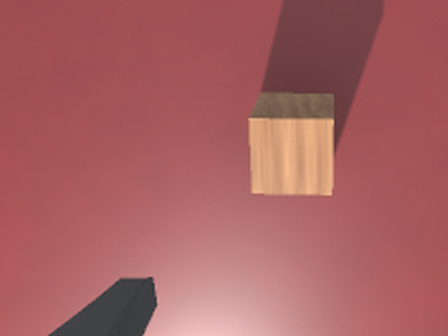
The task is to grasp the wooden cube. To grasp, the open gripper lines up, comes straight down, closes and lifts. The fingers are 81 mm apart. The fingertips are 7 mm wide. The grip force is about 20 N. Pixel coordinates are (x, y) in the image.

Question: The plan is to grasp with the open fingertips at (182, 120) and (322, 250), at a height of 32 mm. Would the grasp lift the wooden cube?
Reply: No.
